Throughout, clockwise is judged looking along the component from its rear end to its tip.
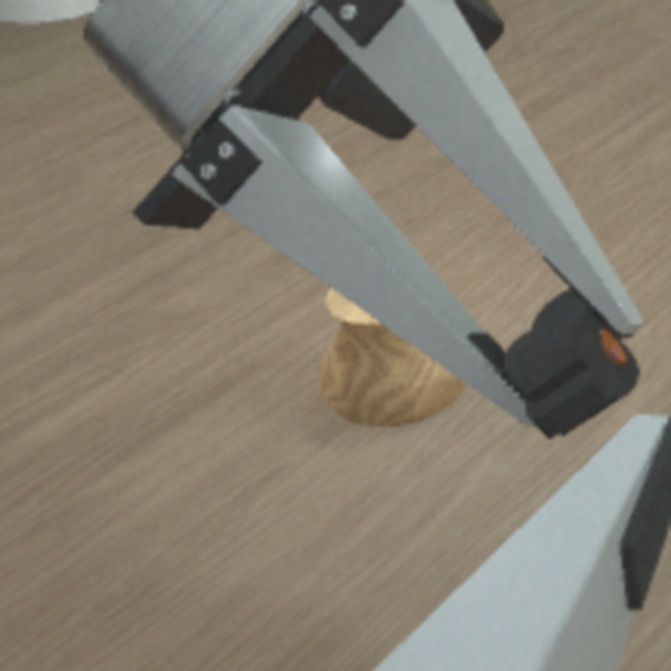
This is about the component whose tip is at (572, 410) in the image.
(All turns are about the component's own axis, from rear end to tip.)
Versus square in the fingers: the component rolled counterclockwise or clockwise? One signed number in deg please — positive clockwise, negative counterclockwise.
-13
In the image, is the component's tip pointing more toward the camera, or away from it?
Toward
